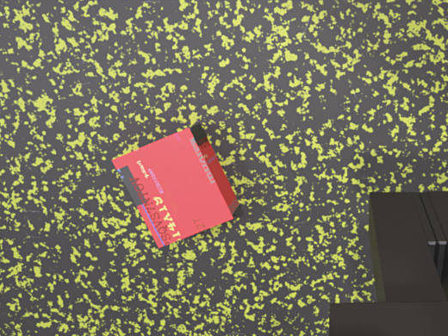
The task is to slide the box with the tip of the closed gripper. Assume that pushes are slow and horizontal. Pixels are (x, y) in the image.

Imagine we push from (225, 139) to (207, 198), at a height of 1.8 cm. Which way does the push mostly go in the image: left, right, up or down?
down

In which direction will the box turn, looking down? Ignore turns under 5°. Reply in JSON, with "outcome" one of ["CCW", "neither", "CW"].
{"outcome": "CW"}
